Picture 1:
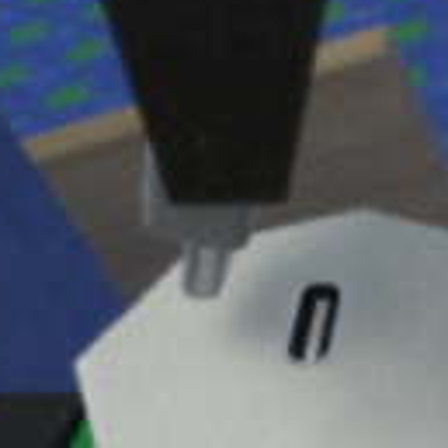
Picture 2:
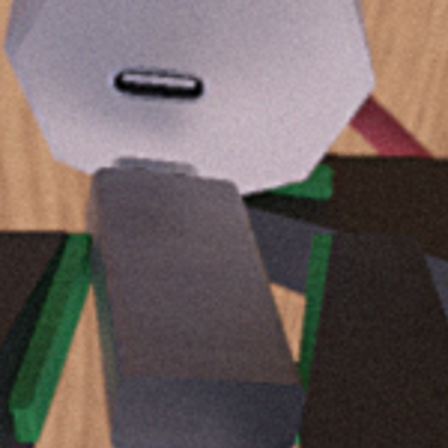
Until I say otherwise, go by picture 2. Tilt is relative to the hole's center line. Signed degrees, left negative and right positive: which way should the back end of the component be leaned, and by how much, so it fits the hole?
-6°

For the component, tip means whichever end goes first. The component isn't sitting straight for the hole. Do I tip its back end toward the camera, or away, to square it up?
Away

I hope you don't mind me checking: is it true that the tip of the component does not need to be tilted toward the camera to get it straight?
No

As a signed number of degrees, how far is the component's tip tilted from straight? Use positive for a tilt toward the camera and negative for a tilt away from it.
-13°

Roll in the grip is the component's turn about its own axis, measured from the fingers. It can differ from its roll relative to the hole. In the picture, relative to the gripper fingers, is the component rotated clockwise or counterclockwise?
It's rotated clockwise.

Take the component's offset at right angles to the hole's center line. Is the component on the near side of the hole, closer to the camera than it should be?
No

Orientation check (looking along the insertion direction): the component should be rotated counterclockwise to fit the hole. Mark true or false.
True
